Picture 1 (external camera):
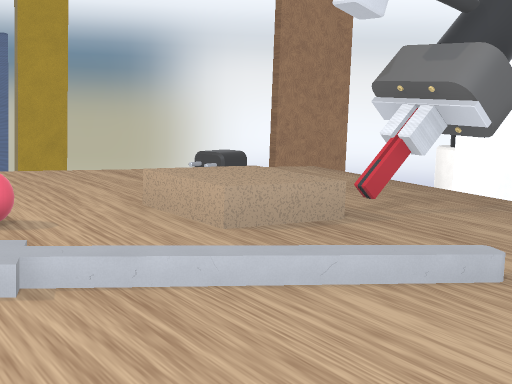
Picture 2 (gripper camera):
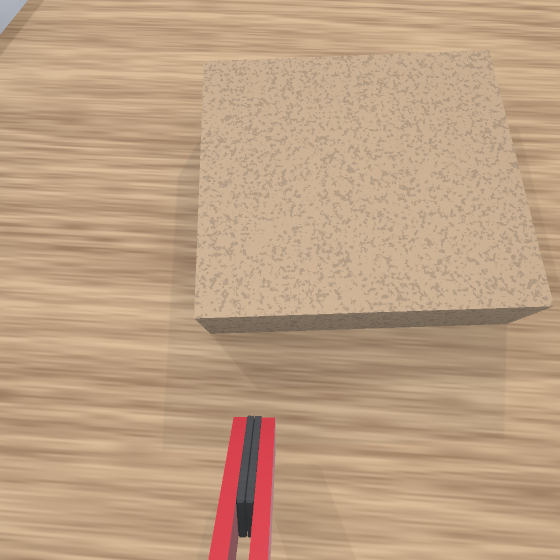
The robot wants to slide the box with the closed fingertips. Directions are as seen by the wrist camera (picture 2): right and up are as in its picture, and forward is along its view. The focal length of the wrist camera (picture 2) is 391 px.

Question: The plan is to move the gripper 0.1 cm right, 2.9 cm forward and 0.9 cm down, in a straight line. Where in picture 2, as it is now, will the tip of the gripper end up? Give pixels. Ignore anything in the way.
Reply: (261, 427)

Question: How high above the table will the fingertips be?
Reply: -1.5 cm

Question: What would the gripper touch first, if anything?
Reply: The table
